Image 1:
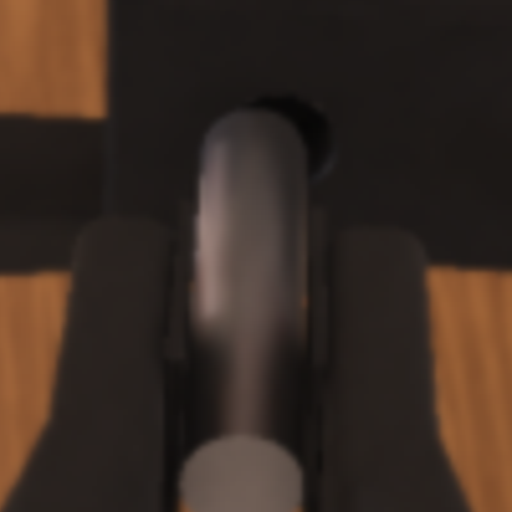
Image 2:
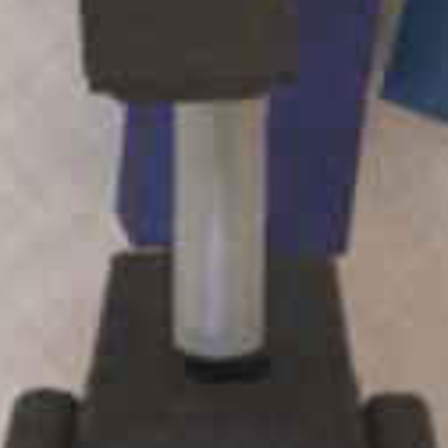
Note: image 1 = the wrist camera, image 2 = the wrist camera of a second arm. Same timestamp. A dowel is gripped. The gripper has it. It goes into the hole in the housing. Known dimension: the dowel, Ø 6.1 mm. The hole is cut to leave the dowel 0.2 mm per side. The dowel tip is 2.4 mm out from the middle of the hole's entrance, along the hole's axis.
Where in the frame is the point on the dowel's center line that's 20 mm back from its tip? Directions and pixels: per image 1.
(246, 355)

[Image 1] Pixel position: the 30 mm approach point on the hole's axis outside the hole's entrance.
(250, 459)

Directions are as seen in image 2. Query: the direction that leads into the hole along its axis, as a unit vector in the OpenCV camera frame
[-0.01, 0.97, 0.23]

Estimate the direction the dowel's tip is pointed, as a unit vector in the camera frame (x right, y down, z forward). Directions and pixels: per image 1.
[0.02, -0.42, 0.91]

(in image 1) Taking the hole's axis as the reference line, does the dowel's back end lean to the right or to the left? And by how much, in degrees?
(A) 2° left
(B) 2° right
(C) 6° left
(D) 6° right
B

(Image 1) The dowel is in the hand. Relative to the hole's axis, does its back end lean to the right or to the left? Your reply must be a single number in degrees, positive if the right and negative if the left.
2

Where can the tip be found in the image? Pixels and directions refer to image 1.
(253, 152)

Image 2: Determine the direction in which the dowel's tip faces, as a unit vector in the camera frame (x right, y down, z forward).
[-0.01, 0.98, 0.19]

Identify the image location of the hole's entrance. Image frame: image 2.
(228, 363)

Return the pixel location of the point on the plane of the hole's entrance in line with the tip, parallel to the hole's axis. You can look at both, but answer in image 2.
(217, 372)

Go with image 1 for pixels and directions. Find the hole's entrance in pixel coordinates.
(280, 143)

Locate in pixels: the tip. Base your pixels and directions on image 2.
(218, 340)

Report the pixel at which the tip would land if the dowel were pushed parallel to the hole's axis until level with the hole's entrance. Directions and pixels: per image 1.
(255, 131)
